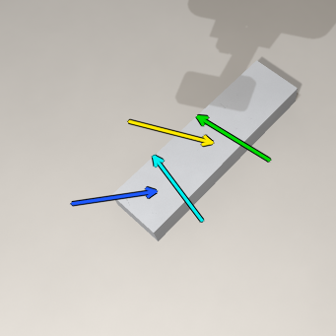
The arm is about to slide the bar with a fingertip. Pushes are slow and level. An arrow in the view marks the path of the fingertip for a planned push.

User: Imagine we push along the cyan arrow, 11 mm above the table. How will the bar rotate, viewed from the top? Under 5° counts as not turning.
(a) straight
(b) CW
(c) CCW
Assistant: b

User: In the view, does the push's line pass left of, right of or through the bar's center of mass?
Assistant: Left of it

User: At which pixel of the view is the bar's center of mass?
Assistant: (210, 144)

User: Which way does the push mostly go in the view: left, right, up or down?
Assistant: up

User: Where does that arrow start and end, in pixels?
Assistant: From (201, 220) to (154, 156)
